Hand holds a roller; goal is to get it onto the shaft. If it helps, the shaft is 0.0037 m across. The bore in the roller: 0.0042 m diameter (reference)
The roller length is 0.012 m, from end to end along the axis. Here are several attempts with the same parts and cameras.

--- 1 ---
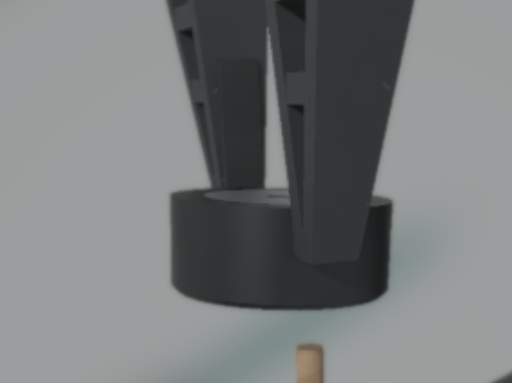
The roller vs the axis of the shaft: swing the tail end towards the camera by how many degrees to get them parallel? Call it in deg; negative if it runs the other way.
+1.0
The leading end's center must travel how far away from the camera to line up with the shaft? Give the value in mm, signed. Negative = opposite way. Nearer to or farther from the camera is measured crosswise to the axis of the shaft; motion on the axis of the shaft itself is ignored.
+2.0
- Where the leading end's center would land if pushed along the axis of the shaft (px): (281, 351)
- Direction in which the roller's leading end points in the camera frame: [-0.03, 0.95, 0.30]

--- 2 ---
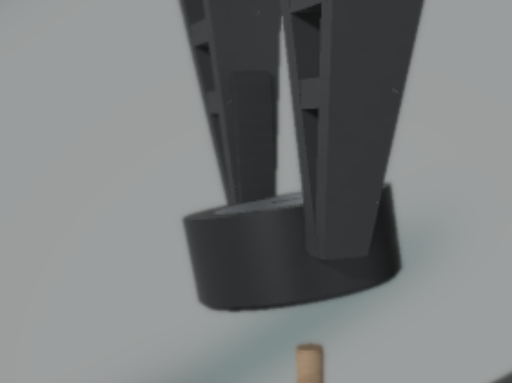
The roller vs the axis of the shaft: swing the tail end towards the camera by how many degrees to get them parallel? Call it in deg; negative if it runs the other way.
+2.1
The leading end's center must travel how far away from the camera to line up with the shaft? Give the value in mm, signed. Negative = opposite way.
-3.8
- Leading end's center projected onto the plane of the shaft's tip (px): (302, 340)
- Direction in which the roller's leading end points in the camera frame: [0.16, 0.95, 0.28]

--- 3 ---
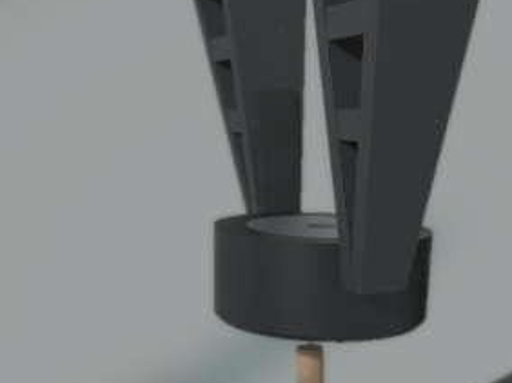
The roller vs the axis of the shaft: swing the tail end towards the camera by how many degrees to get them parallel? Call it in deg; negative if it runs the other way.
-0.2
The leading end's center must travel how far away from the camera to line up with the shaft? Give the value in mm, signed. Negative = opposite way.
+1.3
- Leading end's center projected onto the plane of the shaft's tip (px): (319, 349)
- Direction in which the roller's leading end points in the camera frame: [-0.04, 0.95, 0.32]

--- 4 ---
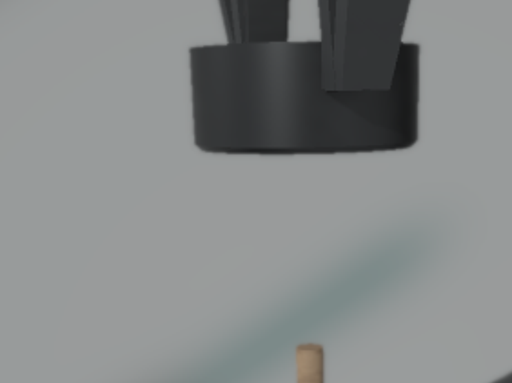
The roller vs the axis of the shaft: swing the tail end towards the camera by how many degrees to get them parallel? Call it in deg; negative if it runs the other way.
0.0
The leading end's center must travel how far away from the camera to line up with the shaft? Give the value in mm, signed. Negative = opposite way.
0.0
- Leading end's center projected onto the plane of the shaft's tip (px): (309, 346)
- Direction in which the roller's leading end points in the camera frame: [0.02, 0.95, 0.32]

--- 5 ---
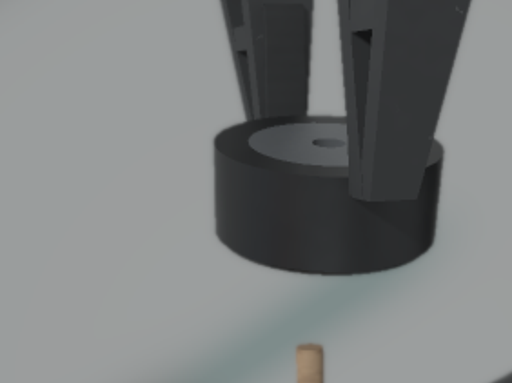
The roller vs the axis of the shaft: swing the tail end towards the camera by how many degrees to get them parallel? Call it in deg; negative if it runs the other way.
-11.9
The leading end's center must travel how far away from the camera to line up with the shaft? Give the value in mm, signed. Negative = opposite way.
+1.5
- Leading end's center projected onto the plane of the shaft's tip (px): (326, 349)
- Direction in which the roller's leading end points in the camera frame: [-0.04, 0.86, 0.51]

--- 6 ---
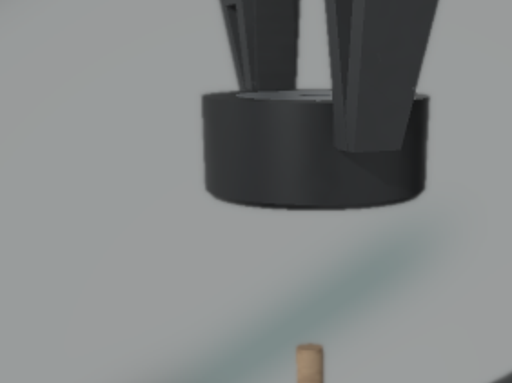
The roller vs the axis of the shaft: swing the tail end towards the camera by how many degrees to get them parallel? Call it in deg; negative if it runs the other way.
-3.1
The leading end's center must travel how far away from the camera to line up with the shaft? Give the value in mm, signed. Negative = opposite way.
+0.1
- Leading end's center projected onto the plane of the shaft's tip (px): (317, 347)
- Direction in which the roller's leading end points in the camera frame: [0.00, 0.93, 0.37]

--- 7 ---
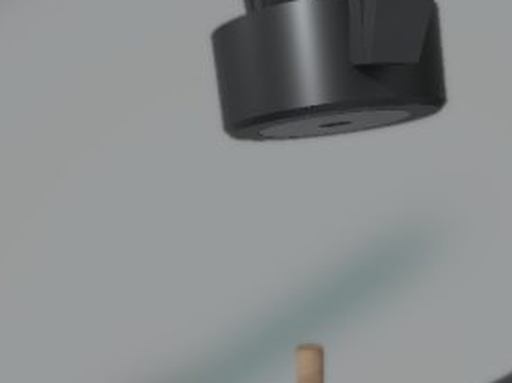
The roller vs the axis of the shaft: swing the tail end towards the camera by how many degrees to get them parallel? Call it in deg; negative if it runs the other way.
+8.3
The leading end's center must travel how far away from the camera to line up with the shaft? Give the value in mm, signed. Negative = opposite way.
-0.1
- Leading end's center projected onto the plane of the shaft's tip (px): (337, 346)
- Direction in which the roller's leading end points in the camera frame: [0.12, 0.98, 0.18]

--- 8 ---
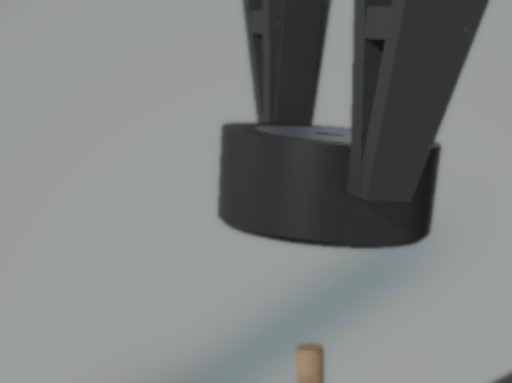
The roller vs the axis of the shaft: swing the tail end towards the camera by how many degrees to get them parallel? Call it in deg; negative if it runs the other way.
-2.1
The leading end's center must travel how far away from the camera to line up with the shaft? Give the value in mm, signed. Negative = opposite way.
-2.6
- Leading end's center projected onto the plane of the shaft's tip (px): (325, 341)
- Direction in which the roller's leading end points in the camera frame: [-0.08, 0.93, 0.35]
